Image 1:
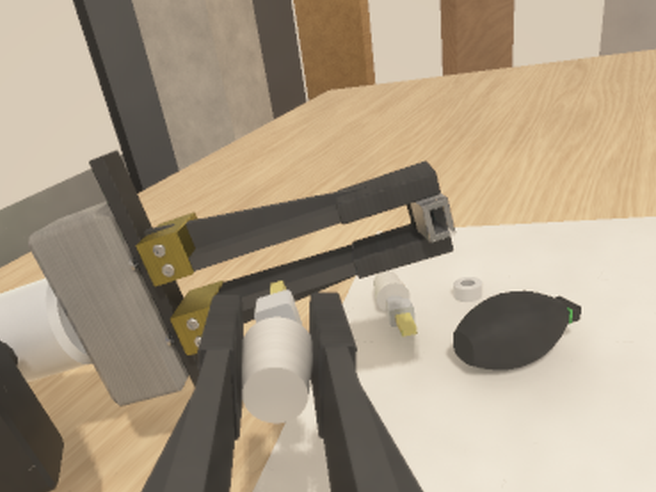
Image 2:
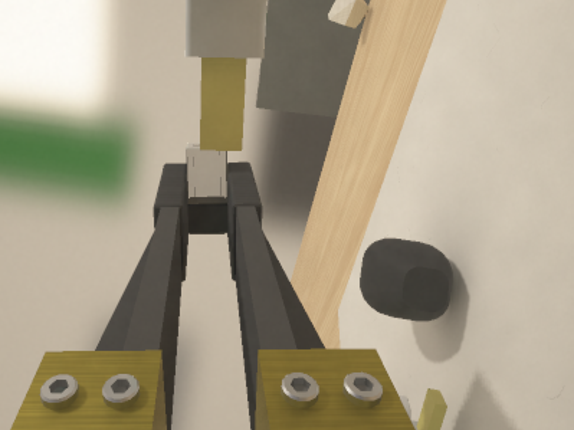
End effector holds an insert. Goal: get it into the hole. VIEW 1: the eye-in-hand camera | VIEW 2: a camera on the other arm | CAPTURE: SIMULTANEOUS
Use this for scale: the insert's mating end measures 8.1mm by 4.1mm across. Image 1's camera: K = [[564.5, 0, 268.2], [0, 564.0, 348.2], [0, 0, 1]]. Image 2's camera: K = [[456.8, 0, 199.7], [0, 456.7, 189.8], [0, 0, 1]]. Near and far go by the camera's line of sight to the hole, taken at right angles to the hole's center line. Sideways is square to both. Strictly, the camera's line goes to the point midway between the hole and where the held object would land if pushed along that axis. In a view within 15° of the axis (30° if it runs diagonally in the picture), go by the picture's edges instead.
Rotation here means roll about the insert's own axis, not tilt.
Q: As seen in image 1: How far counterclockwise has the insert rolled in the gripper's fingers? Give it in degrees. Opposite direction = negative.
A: +18

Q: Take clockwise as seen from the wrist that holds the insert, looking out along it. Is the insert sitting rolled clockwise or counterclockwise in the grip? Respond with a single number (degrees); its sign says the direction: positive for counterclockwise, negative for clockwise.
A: +18

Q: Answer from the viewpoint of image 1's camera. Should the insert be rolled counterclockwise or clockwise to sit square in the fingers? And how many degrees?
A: Clockwise, 18 degrees

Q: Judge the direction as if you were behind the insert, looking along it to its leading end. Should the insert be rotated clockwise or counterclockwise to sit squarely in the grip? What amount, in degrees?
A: Clockwise, 18 degrees
